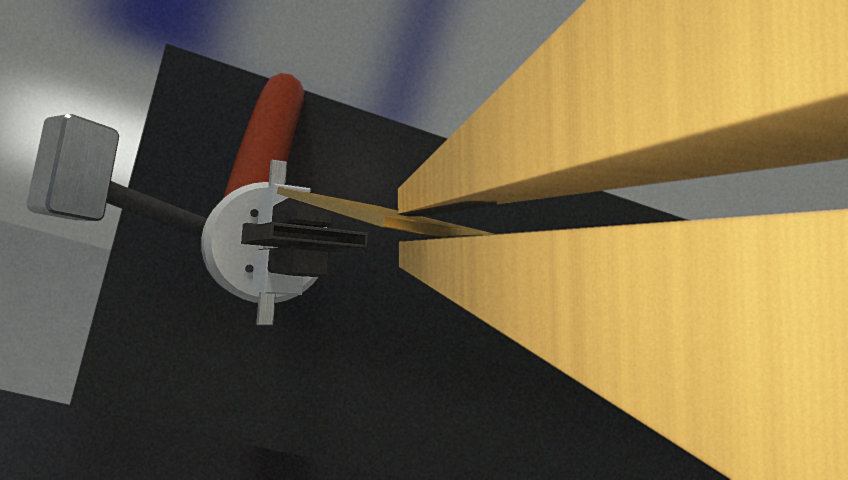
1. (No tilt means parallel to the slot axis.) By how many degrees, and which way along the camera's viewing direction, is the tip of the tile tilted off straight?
2.9° away from the camera
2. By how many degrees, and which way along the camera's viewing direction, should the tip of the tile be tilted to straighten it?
2.9° toward the camera
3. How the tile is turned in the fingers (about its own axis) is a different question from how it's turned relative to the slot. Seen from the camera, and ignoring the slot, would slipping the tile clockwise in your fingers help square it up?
No
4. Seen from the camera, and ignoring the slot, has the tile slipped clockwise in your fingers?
Yes
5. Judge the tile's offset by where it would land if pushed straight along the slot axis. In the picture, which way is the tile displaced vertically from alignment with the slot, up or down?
Up
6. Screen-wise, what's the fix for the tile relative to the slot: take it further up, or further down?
Take it further down on the screen.
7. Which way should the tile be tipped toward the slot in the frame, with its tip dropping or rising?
dropping
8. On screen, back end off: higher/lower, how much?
Lower, 10.2°
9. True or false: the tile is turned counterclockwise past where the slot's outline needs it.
False
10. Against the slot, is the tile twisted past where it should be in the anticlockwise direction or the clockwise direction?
clockwise
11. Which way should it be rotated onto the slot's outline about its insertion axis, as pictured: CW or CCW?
CCW
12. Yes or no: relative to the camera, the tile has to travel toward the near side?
No
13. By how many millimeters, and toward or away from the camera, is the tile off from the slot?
5.8 mm toward the camera.
